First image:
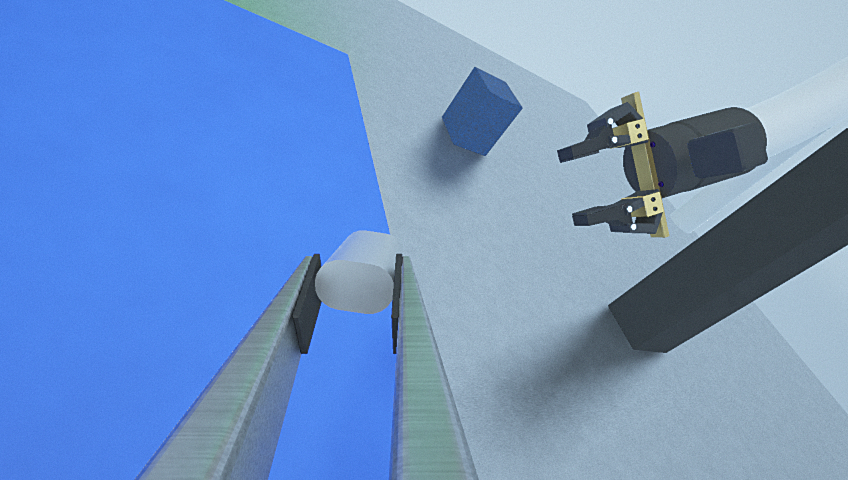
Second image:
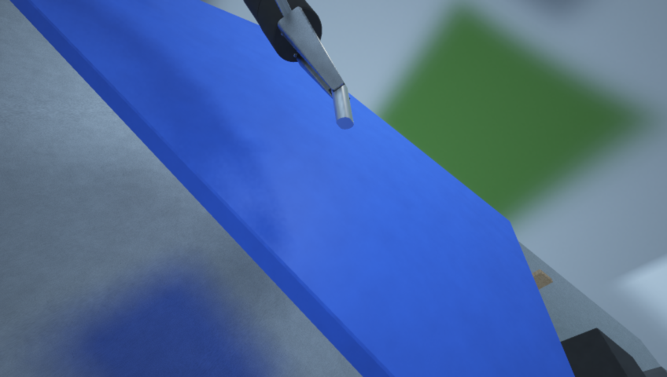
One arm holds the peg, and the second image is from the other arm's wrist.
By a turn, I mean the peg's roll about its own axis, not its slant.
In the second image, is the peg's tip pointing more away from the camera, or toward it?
toward
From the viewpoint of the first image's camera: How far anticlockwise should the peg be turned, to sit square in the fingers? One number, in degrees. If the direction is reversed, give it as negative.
9
